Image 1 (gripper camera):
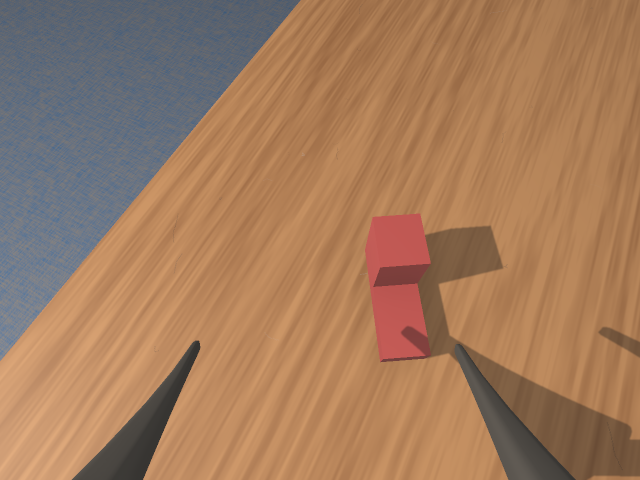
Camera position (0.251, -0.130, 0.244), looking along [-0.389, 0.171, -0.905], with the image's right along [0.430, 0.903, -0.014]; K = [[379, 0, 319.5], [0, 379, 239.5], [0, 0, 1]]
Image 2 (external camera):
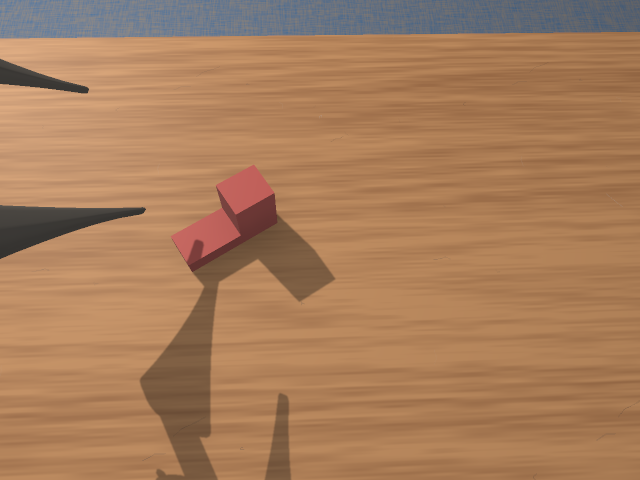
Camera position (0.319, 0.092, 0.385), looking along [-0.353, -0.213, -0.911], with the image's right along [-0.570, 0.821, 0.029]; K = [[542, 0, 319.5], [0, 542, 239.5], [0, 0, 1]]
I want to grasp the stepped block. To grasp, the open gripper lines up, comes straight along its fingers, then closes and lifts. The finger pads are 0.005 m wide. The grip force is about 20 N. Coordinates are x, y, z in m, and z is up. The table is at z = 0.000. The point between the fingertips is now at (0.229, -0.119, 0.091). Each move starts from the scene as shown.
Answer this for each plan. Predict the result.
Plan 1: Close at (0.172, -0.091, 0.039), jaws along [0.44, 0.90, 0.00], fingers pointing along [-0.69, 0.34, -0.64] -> A finger hits the stepped block on the way in.
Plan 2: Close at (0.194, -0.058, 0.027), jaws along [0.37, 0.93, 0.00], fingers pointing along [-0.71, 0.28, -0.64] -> It's held firmly, and lifts cleanly.
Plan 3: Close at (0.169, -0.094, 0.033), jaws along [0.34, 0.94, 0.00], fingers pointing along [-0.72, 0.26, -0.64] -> A finger hits the stepped block on the way in.
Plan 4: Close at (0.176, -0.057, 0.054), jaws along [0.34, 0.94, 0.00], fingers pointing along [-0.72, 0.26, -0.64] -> The fingers miss it, and close on air.
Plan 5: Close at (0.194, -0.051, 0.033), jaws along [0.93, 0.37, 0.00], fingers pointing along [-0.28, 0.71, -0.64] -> It slips out as the fingers close.
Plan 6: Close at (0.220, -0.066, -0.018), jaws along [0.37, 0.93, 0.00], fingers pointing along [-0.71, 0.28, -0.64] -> A finger hits the table on the way in.
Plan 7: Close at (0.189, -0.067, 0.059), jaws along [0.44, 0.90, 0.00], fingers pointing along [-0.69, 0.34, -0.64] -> The fingers miss it, and close on air.
